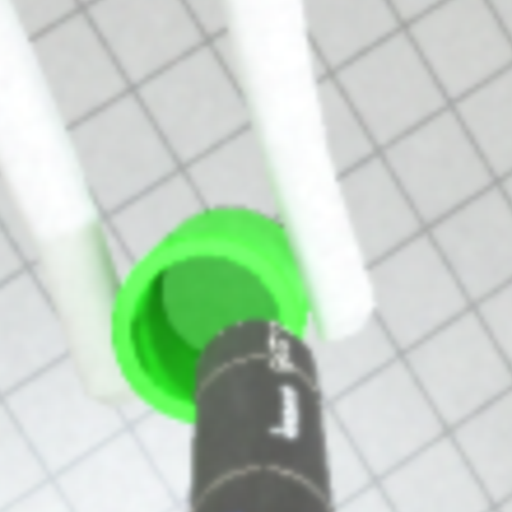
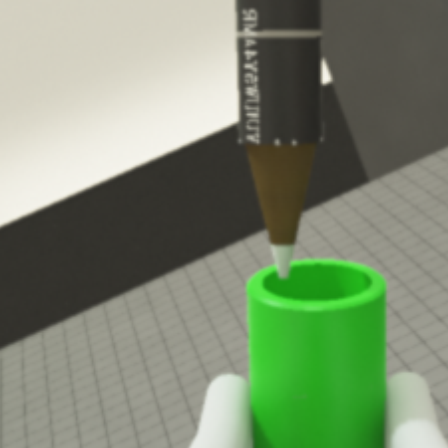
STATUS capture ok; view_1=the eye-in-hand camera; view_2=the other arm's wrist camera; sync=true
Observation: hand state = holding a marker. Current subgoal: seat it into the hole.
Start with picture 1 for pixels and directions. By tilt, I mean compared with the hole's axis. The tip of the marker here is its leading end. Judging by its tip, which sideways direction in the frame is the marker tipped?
Left

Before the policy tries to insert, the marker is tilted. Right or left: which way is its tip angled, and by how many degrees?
Left, 3 degrees

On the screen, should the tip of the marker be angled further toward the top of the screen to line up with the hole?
No
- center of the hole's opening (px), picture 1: (206, 330)
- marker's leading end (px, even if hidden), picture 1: (254, 330)
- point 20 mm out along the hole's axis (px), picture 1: (194, 352)
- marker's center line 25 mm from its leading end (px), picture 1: (257, 397)
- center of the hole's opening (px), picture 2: (316, 281)
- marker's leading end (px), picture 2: (283, 277)
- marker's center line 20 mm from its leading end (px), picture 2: (280, 129)
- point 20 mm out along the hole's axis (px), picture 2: (314, 136)
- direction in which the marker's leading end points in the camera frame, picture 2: [0.01, 0.98, 0.18]
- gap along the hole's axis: 0 mm
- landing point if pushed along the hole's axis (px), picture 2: (283, 278)
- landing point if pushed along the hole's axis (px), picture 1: (255, 330)
